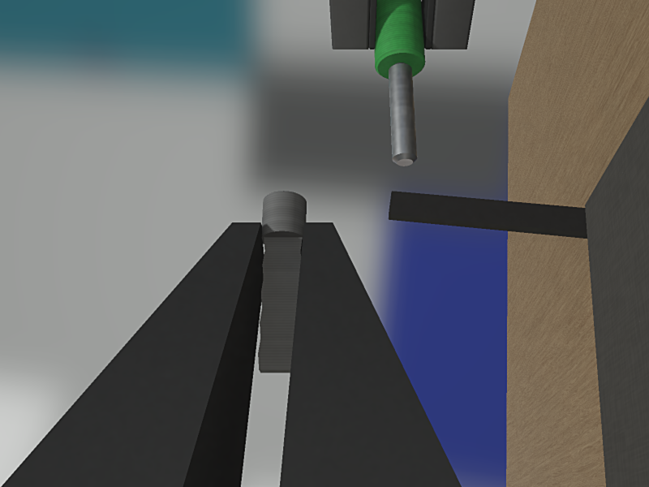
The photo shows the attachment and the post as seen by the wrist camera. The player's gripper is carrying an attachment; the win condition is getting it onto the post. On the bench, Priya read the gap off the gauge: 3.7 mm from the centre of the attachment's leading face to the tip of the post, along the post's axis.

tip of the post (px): (404, 162)
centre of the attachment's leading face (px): (284, 200)
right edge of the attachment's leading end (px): (306, 200)
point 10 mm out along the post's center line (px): (407, 207)
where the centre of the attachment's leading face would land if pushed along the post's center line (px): (285, 185)
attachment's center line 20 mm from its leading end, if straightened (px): (282, 287)
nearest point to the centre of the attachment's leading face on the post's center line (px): (405, 179)

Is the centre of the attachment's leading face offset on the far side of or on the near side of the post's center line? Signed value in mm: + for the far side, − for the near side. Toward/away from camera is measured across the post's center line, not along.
11

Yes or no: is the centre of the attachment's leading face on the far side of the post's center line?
yes

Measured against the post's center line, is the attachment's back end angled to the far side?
no

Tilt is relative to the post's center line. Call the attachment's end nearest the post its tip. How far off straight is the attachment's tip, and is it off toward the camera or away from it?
6°, away from the camera
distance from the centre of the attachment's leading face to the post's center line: 28 mm
